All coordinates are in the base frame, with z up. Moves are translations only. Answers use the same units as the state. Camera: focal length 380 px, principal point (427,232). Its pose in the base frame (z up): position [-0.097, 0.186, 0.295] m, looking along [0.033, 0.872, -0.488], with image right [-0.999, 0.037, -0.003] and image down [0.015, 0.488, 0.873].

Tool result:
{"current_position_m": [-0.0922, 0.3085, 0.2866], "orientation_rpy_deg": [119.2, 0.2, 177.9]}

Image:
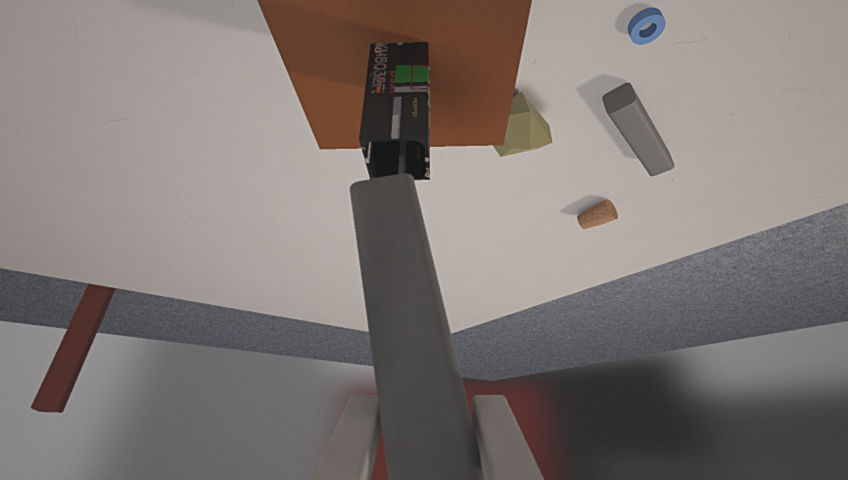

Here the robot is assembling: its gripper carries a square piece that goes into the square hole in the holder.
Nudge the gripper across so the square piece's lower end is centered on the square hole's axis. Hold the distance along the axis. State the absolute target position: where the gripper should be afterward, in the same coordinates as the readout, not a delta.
[-0.0954, 0.3146, 0.2866]

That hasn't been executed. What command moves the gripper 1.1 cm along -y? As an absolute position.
[-0.0922, 0.2975, 0.2866]
